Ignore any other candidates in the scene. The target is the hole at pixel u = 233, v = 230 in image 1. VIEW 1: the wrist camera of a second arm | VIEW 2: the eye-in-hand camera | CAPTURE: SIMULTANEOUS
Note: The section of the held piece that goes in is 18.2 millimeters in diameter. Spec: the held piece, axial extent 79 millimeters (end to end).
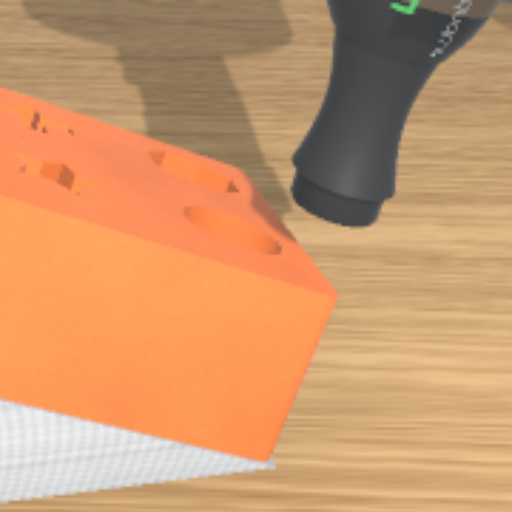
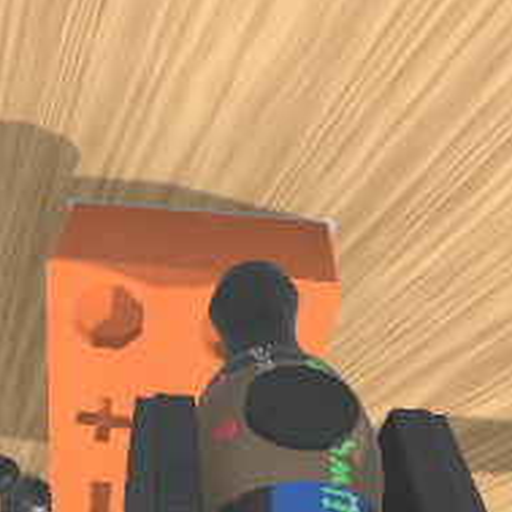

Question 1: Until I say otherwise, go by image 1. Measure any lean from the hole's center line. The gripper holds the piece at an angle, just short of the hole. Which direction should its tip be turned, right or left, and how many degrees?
Left, 4 degrees

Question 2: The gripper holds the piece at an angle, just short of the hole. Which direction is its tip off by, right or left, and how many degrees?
Right, 4 degrees

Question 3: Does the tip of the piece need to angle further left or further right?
Further left

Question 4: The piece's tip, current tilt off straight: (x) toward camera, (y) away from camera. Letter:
y

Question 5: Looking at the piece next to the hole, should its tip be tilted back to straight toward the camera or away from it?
Its tip should be tilted back toward the camera.

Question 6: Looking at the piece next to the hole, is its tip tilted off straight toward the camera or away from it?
Its tip is tilted off away from the camera.

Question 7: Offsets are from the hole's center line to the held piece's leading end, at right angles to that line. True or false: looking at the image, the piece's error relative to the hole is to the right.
True

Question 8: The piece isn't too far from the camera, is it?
Yes, it is.

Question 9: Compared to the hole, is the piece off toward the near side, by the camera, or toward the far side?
Toward the far side, 6.1 mm.

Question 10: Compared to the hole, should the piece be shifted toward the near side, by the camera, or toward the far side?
Toward the near side, 6.1 mm.
